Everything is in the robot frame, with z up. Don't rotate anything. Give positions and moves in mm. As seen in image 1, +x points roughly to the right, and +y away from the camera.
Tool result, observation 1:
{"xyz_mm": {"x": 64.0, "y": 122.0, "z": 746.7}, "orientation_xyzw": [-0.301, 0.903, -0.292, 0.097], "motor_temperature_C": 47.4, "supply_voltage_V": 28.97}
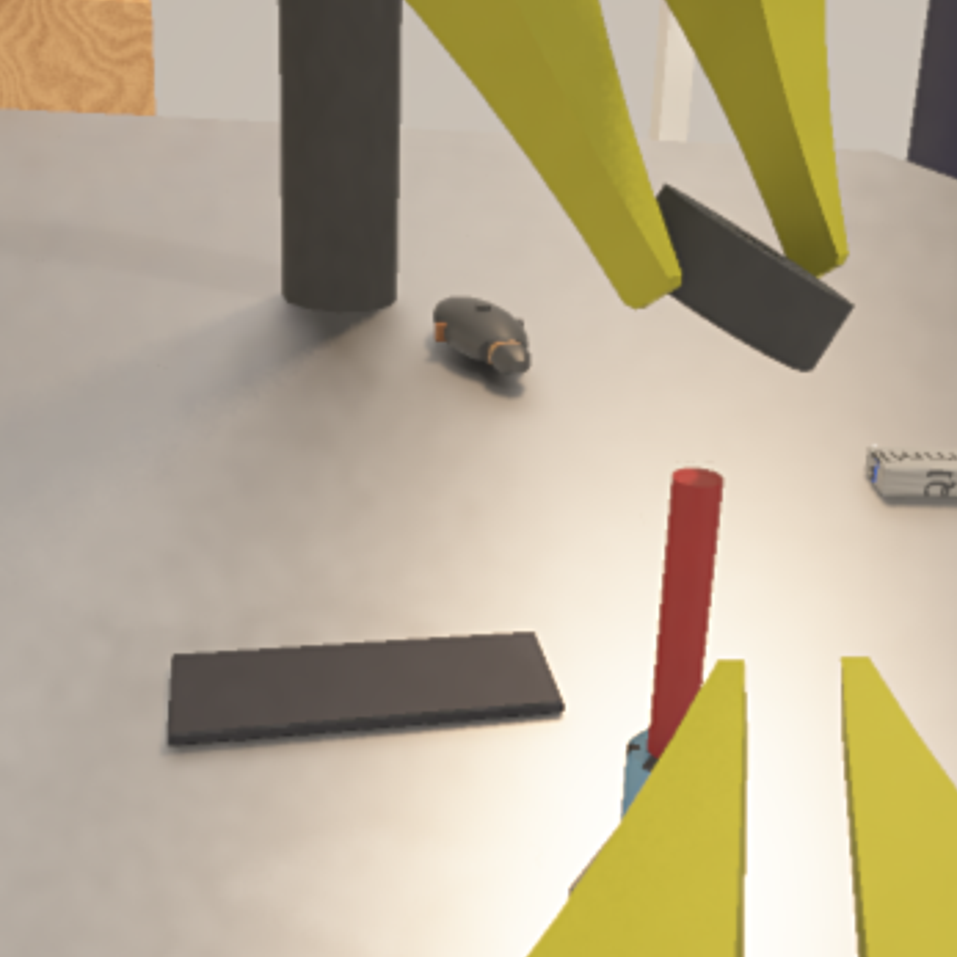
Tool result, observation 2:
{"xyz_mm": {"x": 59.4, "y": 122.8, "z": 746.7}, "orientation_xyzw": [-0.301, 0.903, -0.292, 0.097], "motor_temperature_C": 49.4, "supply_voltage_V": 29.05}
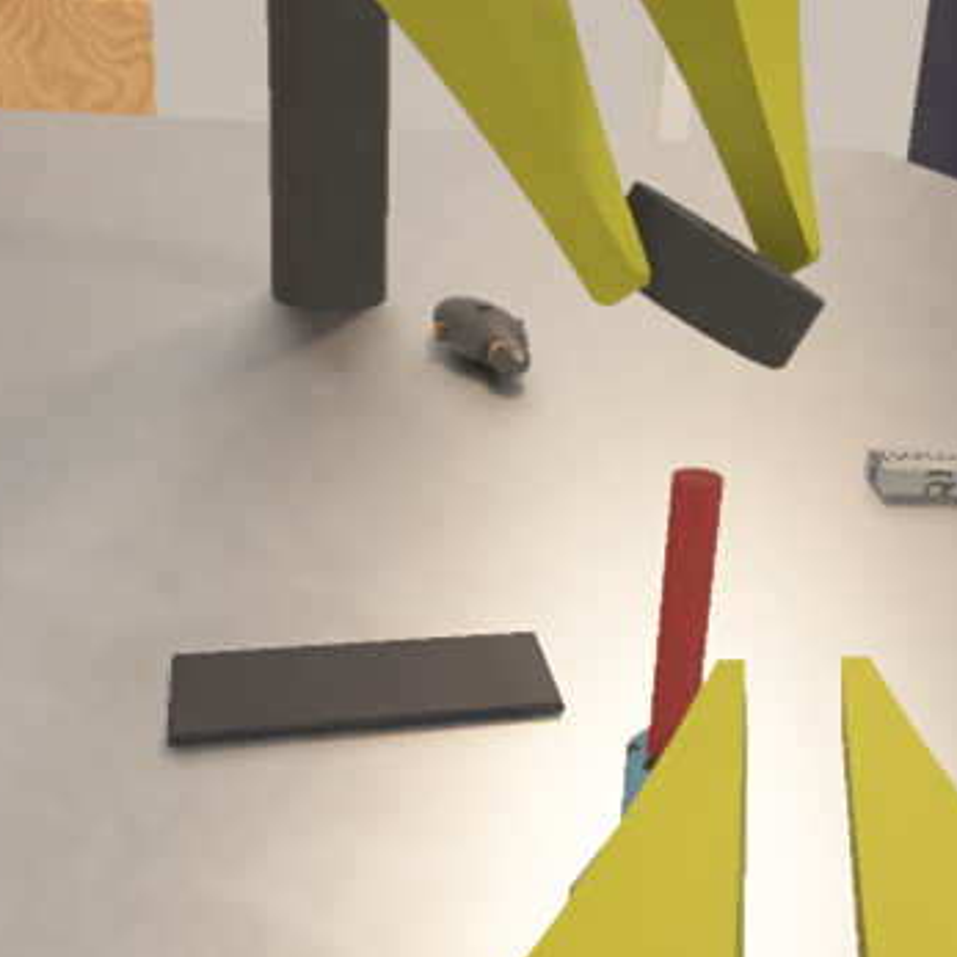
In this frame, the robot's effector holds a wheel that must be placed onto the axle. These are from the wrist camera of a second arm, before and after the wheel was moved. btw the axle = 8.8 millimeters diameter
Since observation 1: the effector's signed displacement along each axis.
{"x": -4.6, "y": 0.8, "z": 0.0}

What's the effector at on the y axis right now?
122.8 mm
